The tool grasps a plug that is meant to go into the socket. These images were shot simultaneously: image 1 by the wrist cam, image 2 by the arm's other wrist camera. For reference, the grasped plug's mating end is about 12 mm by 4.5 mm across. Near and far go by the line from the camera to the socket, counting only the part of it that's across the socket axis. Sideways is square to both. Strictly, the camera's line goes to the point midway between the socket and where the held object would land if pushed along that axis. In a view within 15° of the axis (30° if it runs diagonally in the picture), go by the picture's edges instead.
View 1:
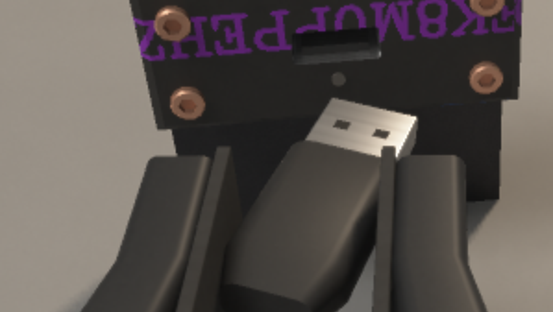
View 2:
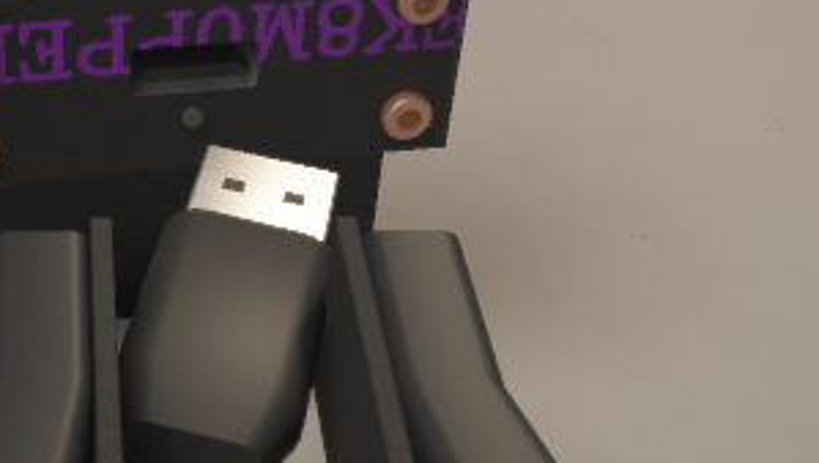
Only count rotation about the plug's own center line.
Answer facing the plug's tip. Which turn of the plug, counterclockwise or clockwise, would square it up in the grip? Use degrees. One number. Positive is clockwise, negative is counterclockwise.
6

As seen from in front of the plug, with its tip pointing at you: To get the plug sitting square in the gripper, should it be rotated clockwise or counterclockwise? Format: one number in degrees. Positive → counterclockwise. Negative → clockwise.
-6

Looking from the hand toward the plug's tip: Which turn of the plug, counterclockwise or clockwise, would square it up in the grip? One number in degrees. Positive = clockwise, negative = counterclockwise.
-6

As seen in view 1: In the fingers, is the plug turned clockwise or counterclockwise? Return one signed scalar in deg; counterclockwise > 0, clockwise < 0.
-6
